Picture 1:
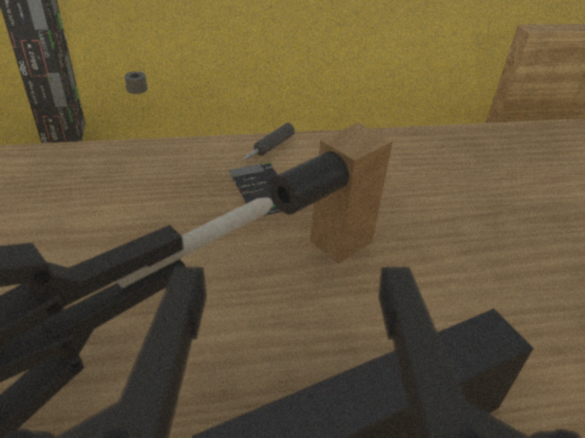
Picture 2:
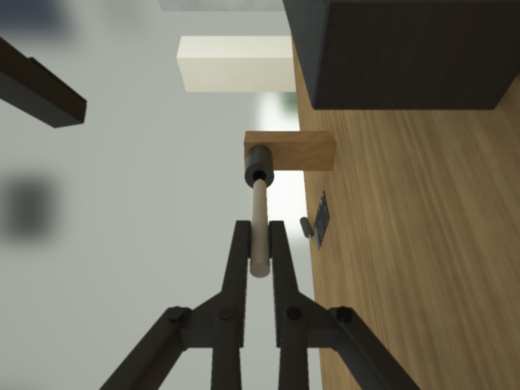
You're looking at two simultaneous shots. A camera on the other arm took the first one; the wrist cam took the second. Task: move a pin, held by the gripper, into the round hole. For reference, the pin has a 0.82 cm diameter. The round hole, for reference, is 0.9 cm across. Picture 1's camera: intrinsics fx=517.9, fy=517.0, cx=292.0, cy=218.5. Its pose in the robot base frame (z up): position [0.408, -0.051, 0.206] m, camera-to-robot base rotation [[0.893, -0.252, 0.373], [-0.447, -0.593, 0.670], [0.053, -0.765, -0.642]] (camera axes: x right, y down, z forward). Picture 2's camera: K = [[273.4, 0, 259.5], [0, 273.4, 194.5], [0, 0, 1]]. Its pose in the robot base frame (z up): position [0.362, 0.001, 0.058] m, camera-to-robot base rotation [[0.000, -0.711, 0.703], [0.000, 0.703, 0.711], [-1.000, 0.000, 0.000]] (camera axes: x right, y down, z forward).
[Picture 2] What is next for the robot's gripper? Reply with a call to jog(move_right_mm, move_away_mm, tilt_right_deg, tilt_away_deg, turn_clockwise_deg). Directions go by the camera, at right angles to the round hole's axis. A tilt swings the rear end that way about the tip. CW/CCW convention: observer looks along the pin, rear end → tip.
jog(-0.3, -0.2, 0, 0, 0)
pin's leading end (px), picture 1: (269, 202)
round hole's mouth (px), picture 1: (283, 195)
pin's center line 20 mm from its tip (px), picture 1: (234, 219)
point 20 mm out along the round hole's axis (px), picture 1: (249, 212)
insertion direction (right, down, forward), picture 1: [0.74, -0.40, 0.54]
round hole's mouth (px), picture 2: (259, 176)
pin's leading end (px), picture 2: (260, 182)
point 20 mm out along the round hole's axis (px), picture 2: (259, 191)
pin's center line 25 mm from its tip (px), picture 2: (260, 203)
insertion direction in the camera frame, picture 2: [0.00, -0.50, 0.87]
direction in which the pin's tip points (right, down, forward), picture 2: [0.00, -0.50, 0.87]
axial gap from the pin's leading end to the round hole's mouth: 8.3 mm
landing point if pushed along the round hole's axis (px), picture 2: (260, 176)
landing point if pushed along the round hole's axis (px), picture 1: (282, 195)
